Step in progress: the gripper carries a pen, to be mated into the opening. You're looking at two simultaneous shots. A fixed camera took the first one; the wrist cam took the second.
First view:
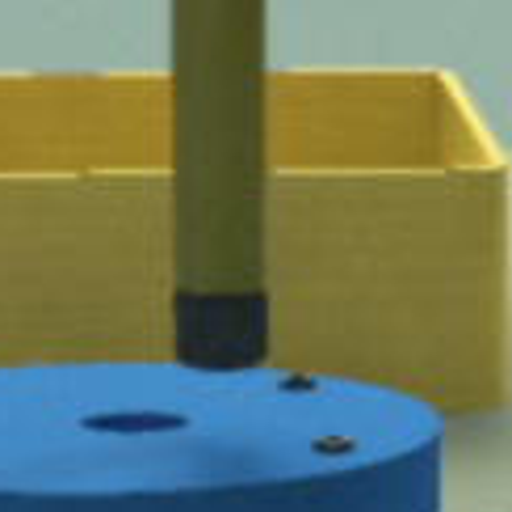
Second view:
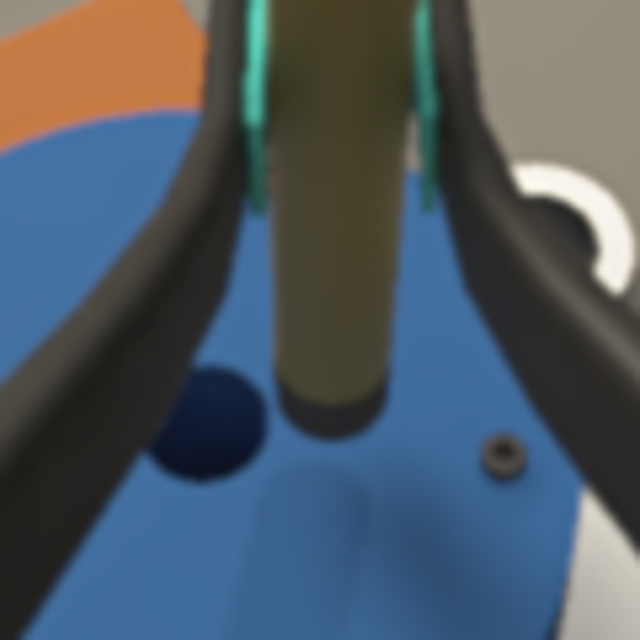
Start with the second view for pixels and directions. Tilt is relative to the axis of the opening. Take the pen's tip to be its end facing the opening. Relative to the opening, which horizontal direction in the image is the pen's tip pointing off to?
Left
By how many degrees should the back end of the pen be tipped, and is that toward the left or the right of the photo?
2°, toward the left.
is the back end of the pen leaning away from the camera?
no
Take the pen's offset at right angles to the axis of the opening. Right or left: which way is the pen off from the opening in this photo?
It's off to the right.
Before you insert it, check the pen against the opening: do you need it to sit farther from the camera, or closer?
Farther
